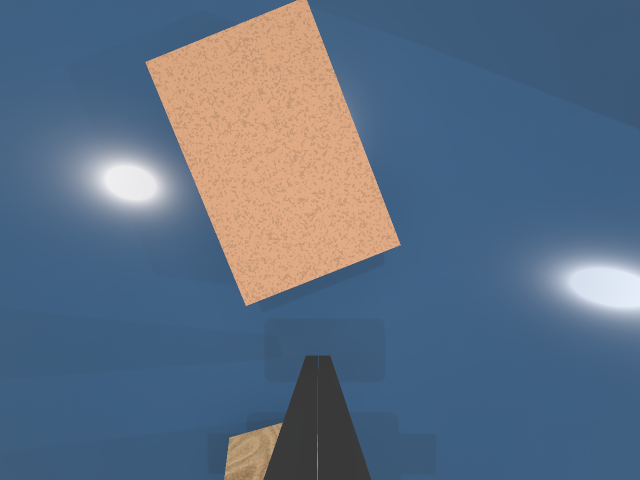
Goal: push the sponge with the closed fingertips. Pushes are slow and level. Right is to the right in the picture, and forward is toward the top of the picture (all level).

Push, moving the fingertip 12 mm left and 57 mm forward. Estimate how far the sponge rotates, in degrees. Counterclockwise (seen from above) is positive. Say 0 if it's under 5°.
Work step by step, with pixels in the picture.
The push goes from [318, 365] to [293, 247].
In the picture, it goes mostly up.
The center of mass is at [280, 164].
The push's line passes through the center of mass.
Pushing up, through the center of mass, slides it with almost no turn.
Answer: 0
